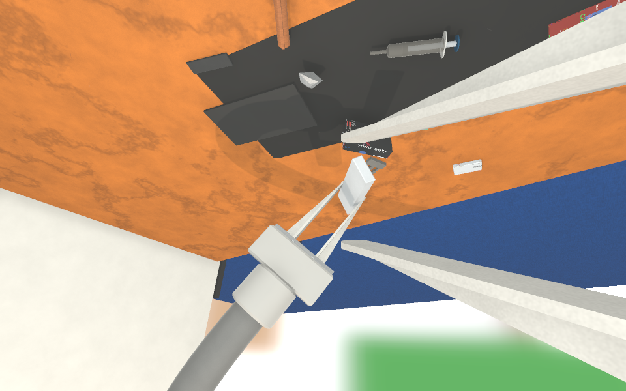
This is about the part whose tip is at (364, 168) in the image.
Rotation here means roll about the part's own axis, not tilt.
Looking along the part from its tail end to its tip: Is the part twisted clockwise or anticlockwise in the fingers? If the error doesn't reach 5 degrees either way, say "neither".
Anticlockwise
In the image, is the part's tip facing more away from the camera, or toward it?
Toward
